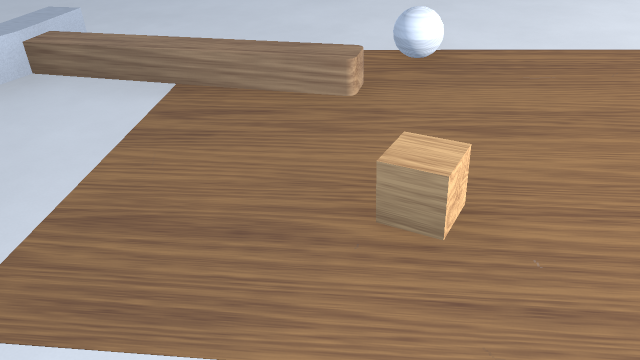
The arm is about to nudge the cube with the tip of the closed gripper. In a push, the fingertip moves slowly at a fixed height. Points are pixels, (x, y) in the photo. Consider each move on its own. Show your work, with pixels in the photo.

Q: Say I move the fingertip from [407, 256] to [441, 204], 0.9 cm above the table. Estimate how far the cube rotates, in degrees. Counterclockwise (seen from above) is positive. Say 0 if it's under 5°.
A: Center of mass: [423, 183]
Looking along the push, its line passes 0.9 cm right of the center of mass.
Pushing on the right turns it counterclockwise.
Answer: 26

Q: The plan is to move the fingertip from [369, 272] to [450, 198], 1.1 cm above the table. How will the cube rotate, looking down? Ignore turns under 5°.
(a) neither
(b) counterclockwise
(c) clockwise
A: Center of mass: [423, 183]
Looking along the push, its line passes 1.1 cm right of the center of mass.
Pushing on the right turns it counterclockwise.
Answer: b

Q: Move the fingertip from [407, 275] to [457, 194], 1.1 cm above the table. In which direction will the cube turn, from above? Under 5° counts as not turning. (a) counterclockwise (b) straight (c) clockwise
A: Center of mass: [423, 183]
Looking along the push, its line passes 1.3 cm right of the center of mass.
Pushing on the right turns it counterclockwise.
Answer: a

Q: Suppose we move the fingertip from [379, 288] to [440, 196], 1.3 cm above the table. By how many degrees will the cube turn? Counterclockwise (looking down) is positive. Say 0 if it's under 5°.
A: Center of mass: [423, 183]
Looking along the push, its line passes 0.9 cm right of the center of mass.
Pushing on the right turns it counterclockwise.
Answer: 21
